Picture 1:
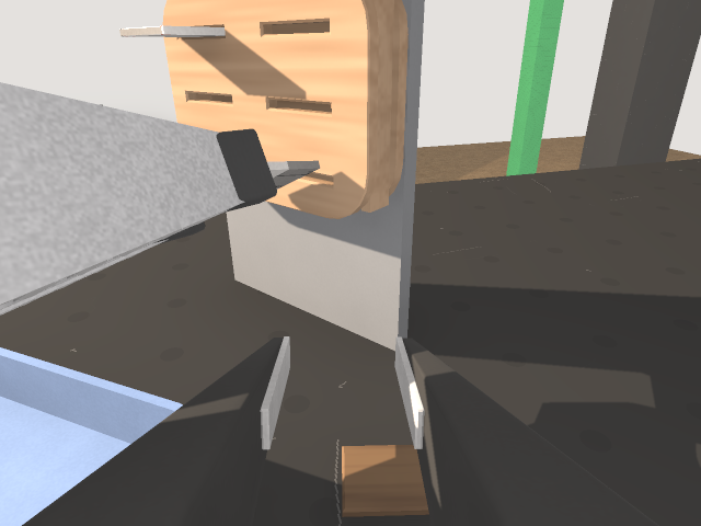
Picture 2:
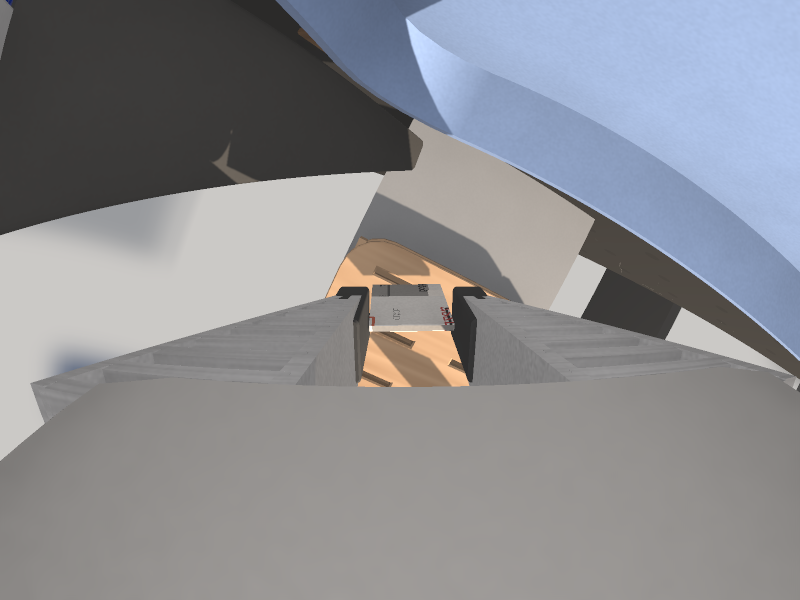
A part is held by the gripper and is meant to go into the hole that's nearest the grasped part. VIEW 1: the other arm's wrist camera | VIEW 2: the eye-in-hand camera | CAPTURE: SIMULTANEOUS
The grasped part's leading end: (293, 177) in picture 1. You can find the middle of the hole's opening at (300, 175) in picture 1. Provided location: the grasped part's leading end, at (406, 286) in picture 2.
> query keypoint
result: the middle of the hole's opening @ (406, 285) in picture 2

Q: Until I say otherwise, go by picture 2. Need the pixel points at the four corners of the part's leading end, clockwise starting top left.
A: (372, 284), (440, 283), (439, 289), (372, 289)

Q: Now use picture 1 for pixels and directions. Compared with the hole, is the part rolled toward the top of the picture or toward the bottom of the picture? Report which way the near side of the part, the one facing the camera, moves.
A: up

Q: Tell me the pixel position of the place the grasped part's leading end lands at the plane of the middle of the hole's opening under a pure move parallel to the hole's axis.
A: (300, 175)

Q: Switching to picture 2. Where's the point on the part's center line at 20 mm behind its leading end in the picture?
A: (409, 310)

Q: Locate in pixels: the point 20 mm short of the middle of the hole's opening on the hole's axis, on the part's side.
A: (408, 297)

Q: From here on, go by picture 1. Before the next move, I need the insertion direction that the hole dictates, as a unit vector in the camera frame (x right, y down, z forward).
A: [0.63, -0.33, 0.70]

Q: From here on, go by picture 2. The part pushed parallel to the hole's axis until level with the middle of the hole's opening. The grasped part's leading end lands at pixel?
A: (406, 285)

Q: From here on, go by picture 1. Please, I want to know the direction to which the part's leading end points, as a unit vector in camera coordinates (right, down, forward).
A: [0.69, -0.17, 0.70]

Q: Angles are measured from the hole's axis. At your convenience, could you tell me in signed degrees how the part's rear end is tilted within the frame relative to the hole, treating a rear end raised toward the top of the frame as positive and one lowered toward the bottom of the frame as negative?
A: +10°

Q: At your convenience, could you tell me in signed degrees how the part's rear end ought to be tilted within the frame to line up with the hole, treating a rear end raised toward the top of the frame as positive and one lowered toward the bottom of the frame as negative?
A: -10°

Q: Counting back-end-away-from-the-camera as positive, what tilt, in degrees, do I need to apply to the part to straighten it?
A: -2 degrees

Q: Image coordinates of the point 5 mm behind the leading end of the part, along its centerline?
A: (279, 178)

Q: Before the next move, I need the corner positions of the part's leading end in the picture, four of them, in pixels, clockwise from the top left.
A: (269, 186), (319, 160), (320, 168), (271, 192)

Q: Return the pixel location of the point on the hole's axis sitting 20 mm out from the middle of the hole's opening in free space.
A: (247, 190)

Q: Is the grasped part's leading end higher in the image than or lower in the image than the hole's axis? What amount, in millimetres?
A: 0.0 mm
